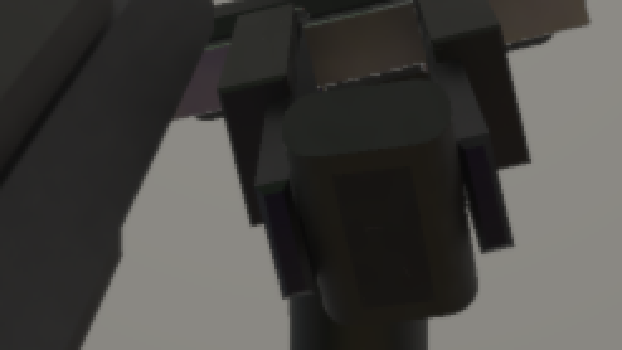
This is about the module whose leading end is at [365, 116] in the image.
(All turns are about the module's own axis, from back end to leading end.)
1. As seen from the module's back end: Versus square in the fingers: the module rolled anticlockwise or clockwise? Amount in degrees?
6° anticlockwise
